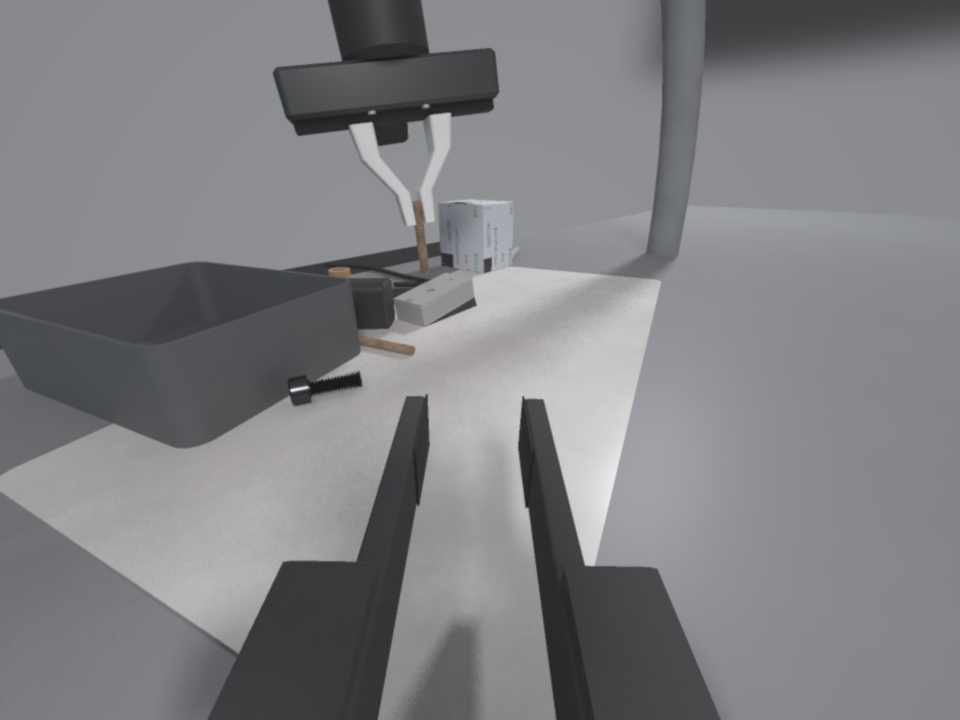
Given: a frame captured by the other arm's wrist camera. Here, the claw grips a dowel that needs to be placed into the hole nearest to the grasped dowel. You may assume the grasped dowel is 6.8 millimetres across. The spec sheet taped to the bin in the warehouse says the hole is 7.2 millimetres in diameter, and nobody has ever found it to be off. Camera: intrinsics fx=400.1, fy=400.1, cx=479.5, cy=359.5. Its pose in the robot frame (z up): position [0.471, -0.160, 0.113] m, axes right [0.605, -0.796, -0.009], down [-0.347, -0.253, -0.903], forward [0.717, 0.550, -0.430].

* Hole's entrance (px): (430, 289)
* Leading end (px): (425, 274)
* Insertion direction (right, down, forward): [0.09, 0.85, 0.52]
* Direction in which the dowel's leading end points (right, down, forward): [0.00, 0.63, 0.78]
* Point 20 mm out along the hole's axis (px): (426, 266)
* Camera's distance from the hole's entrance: 34.2 cm
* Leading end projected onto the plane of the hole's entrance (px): (428, 290)
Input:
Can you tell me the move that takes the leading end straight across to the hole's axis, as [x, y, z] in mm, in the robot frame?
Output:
[1.5, -1.3, 0.2]
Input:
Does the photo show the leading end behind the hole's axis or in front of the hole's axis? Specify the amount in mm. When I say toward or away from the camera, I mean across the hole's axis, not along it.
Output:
Unclear from this view: somewhere between 4.0 mm in front and 6.0 mm behind. A closer look or another angle would help.
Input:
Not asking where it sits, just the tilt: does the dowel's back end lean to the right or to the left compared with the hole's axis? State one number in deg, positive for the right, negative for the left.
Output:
1.9
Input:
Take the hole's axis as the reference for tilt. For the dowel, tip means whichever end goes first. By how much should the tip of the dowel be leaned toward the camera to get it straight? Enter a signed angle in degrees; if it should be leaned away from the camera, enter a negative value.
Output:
20.0°
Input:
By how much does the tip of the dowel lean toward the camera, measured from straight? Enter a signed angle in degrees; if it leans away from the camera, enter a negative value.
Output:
-20.0°
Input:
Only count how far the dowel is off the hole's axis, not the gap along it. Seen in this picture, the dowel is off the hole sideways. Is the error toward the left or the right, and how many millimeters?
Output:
Toward the left, 2.0 mm
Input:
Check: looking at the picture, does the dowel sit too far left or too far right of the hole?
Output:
Too far left
